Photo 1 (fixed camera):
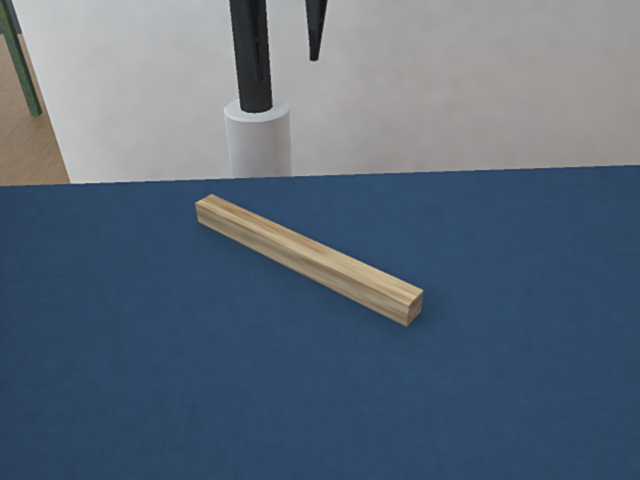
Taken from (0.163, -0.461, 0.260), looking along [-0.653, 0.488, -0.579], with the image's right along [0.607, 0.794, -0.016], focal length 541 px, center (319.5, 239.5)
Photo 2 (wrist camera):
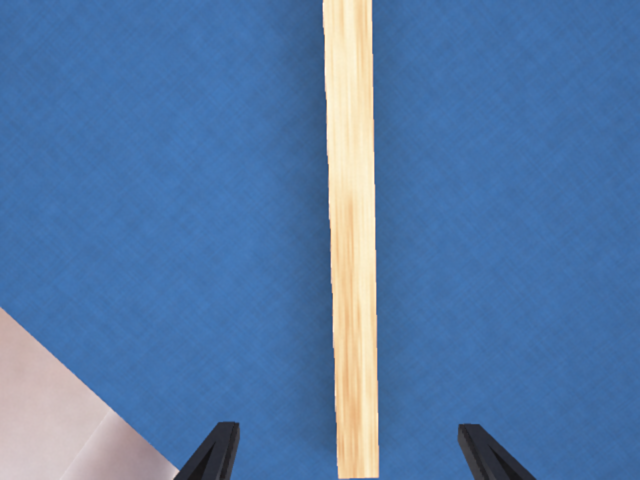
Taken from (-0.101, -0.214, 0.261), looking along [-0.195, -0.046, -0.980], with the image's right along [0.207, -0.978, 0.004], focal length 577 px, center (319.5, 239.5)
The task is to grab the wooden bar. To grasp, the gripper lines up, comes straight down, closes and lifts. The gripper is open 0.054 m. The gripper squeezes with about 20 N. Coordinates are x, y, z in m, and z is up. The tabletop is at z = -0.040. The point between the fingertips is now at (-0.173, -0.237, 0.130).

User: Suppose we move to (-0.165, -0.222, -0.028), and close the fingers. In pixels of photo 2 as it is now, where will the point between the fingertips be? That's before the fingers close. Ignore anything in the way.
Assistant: (306, 251)

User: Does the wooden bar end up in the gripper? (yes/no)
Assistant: no

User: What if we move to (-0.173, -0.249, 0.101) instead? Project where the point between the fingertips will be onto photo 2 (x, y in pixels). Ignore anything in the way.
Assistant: (380, 387)

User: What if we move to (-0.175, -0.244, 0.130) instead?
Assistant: (374, 444)
